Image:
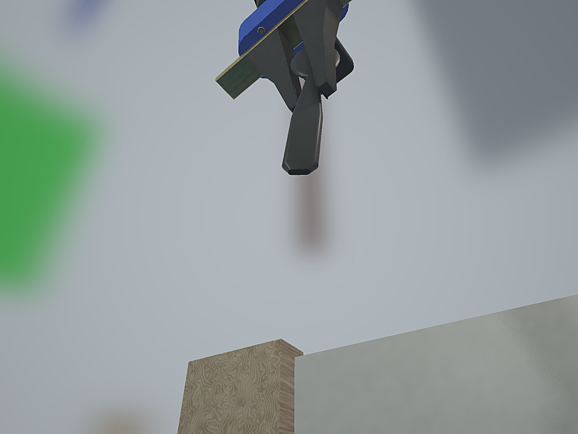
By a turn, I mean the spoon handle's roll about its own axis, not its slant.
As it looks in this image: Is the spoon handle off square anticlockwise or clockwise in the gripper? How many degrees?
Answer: 31° clockwise
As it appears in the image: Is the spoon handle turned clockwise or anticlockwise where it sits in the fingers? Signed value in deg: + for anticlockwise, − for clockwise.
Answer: -31
